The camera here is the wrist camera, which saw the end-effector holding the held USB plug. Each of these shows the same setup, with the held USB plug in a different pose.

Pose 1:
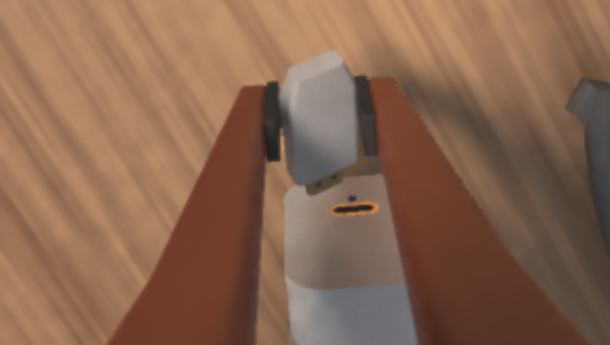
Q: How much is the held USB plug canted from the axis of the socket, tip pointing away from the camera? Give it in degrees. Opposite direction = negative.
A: +27
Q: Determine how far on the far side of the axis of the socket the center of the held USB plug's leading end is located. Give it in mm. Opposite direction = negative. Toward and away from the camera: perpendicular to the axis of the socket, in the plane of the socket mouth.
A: -6
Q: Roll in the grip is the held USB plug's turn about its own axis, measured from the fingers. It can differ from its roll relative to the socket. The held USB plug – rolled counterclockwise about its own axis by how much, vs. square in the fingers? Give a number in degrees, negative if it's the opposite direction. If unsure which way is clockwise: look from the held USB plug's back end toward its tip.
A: +25
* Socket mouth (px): (353, 209)
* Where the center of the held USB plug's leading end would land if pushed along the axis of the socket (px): (327, 225)
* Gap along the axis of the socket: 9 mm

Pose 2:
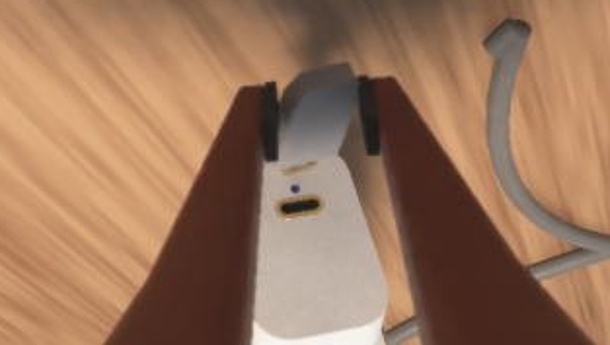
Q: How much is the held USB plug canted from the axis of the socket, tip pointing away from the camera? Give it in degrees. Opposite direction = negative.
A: +9
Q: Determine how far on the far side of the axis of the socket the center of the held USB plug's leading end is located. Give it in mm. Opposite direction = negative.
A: +3
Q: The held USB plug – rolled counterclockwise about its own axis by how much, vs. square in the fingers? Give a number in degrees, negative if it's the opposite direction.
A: +18
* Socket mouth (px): (299, 206)
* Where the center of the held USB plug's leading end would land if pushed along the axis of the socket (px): (295, 192)
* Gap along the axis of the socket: 9 mm

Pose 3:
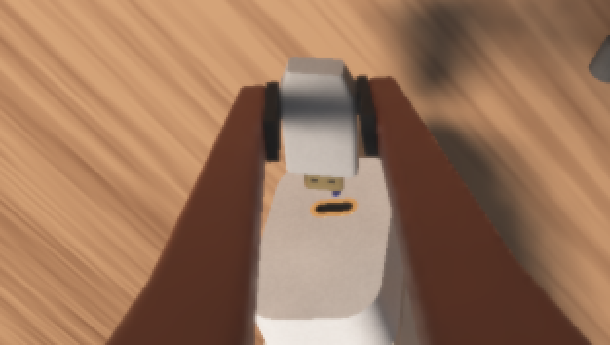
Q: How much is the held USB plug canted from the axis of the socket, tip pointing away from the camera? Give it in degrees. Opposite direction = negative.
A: +14
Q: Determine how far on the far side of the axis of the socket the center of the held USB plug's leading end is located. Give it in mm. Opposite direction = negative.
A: -5
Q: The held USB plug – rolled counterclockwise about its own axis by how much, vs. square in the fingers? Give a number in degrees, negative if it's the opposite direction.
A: -10
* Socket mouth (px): (333, 207)
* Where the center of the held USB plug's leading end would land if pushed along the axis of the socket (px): (338, 223)
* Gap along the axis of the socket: 11 mm

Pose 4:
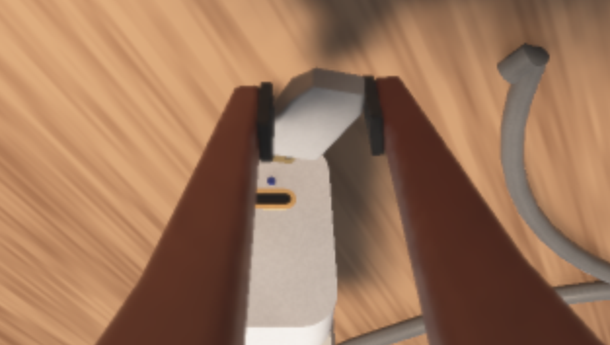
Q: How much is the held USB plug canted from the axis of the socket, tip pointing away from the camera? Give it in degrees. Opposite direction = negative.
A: +9
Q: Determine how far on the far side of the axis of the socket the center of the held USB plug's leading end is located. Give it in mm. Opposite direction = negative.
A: +3
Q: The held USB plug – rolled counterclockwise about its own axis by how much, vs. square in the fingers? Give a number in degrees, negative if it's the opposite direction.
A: -3
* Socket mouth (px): (271, 198)
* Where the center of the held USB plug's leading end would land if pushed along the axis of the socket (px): (272, 188)
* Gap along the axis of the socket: 13 mm

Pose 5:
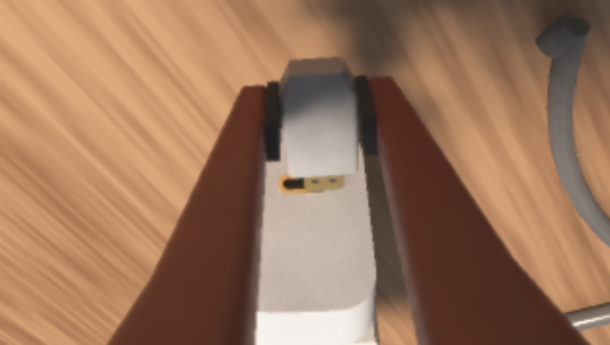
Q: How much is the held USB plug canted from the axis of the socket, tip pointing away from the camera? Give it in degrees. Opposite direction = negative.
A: 0
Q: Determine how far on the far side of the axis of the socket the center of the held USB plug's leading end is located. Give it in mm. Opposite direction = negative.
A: -1
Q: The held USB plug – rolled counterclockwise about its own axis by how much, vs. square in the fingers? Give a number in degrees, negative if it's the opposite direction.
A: 0
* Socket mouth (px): (303, 183)
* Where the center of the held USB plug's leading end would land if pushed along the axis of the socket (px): (324, 188)
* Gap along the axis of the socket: 1 mm
